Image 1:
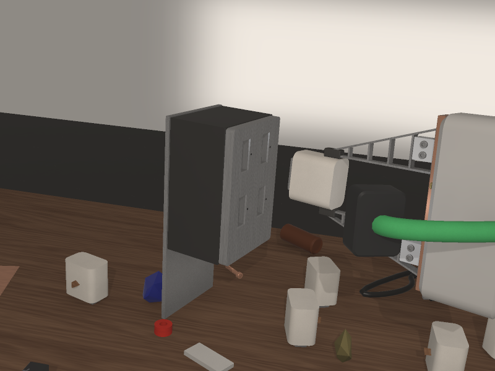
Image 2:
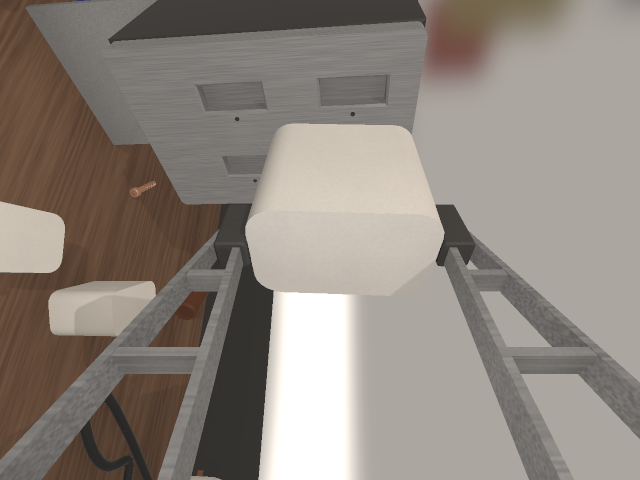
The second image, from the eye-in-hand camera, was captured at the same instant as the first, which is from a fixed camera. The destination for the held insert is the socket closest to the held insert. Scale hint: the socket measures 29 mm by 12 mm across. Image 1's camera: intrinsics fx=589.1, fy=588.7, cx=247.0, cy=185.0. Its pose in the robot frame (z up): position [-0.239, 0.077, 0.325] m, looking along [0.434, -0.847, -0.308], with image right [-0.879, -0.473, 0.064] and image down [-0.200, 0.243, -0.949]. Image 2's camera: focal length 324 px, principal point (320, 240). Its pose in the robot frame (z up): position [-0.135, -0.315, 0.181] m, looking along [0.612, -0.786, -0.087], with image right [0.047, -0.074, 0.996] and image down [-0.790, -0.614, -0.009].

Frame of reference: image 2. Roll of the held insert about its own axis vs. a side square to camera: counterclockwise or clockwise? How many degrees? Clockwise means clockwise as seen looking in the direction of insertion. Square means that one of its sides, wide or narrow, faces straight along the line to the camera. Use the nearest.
3 degrees clockwise
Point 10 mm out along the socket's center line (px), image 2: (353, 104)
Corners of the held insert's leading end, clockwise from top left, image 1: (290, 158), (297, 156), (294, 186), (287, 188)
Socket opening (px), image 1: (245, 156)
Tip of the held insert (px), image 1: (292, 172)

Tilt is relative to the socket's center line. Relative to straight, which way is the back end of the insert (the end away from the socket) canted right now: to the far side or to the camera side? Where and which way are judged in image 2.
Camera side

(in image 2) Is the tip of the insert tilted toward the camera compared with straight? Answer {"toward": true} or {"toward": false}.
{"toward": false}
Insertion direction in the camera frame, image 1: [-0.86, -0.21, 0.46]
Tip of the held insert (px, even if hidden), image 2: (341, 155)

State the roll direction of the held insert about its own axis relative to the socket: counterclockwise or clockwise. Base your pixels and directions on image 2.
Clockwise
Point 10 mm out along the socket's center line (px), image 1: (255, 158)
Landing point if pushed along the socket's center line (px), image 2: (342, 85)

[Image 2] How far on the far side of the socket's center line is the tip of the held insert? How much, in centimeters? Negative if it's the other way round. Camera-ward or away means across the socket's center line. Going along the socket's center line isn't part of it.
-0.36

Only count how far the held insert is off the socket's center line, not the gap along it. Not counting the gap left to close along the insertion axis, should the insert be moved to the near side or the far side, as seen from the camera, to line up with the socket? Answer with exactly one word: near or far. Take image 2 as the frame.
far
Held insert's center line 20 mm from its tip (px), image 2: (341, 191)

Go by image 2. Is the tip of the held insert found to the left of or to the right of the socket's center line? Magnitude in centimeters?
0.46 cm left

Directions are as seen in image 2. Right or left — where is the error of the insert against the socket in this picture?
Left
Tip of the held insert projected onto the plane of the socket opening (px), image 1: (243, 161)
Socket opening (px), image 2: (352, 92)

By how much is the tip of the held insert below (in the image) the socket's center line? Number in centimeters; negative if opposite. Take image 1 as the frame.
+0.55

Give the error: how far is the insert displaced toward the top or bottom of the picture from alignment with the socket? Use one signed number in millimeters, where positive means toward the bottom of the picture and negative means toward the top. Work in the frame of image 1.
+5.5 mm

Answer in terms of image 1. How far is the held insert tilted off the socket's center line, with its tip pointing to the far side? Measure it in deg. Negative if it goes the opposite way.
+6

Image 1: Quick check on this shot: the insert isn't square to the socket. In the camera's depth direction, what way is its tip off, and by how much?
Away from the camera, 6°
